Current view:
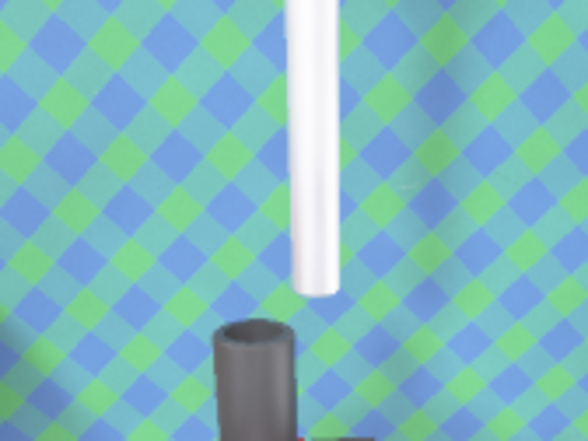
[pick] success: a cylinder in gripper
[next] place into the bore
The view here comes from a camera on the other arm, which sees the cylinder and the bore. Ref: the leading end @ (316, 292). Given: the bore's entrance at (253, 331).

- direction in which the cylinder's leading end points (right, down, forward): [0.03, 0.90, 0.43]
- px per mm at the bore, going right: 7.0
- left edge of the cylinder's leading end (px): (298, 293)

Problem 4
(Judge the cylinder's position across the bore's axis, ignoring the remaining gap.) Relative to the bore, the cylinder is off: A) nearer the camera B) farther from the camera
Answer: B

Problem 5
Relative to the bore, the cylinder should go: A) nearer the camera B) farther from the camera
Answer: A
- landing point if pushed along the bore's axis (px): (316, 311)
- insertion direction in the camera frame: [0.03, 0.90, 0.43]
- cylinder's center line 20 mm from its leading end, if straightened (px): (314, 154)
